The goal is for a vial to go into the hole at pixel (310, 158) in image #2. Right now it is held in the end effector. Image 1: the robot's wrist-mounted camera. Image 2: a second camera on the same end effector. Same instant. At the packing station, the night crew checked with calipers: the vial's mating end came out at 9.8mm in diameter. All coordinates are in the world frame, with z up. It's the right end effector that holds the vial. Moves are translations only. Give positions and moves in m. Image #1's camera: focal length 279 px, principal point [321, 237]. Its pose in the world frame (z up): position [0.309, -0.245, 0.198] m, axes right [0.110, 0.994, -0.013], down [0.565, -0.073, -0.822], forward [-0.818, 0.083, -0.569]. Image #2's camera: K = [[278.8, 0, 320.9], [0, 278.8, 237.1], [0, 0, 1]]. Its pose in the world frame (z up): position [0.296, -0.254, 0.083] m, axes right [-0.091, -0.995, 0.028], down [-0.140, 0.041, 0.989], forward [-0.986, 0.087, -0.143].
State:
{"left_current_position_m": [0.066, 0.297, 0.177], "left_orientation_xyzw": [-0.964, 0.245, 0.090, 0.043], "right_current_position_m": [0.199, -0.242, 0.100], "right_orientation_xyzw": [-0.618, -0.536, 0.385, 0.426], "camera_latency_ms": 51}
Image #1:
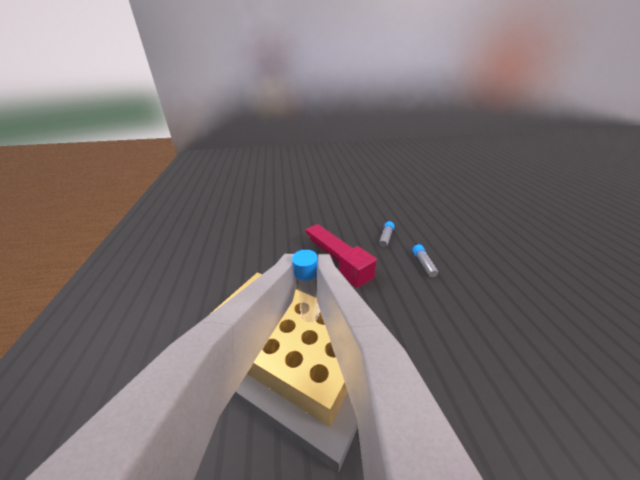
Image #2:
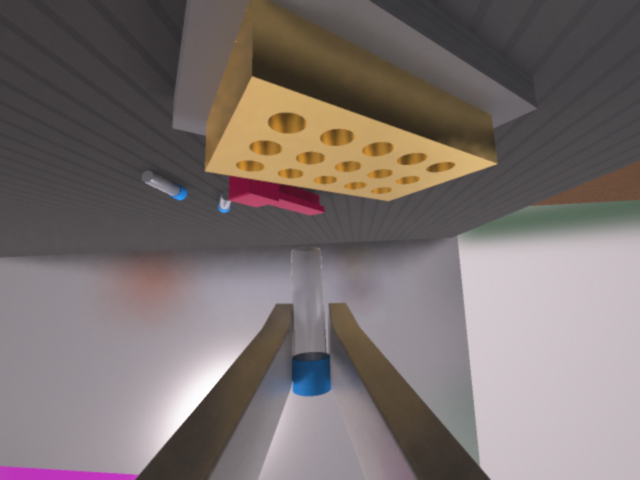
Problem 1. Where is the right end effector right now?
[0.199, -0.242, 0.100]
